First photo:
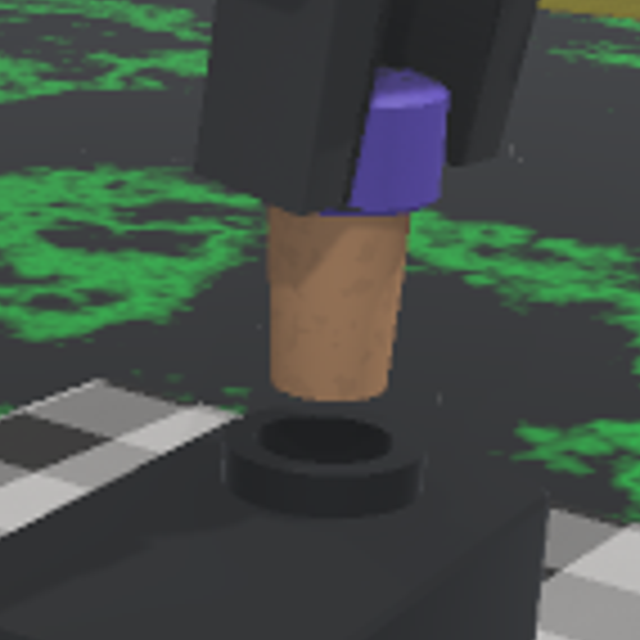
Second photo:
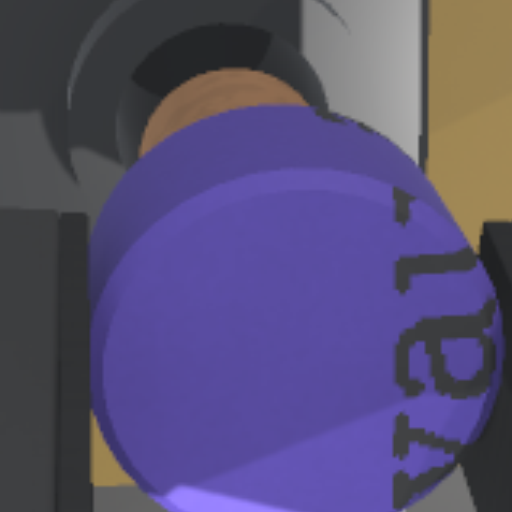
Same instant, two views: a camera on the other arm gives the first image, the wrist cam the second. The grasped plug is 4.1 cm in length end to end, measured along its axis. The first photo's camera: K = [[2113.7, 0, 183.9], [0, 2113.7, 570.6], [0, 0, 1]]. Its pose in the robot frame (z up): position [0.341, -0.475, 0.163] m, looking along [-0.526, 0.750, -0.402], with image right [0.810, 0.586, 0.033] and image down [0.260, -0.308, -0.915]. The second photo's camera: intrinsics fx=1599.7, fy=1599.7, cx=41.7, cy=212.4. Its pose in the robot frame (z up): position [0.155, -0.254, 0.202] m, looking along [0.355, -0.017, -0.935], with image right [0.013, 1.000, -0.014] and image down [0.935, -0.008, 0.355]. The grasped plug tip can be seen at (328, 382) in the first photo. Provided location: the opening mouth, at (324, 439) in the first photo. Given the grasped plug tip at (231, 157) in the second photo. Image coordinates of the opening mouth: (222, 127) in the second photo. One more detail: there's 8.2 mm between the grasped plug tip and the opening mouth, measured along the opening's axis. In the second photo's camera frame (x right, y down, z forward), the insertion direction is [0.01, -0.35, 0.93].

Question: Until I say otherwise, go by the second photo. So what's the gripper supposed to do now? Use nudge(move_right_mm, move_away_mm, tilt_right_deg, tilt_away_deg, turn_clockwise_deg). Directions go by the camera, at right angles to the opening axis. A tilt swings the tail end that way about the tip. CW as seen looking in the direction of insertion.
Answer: nudge(0.0, -0.1, 0, 0, 0)
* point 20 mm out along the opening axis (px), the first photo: (333, 298)
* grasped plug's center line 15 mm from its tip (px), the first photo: (335, 275)
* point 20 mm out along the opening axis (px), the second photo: (245, 205)
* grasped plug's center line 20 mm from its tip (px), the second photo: (258, 245)
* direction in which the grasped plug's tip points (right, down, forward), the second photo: [0.01, -0.36, 0.93]
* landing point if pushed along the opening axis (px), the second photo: (222, 127)
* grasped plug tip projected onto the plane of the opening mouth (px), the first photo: (325, 439)
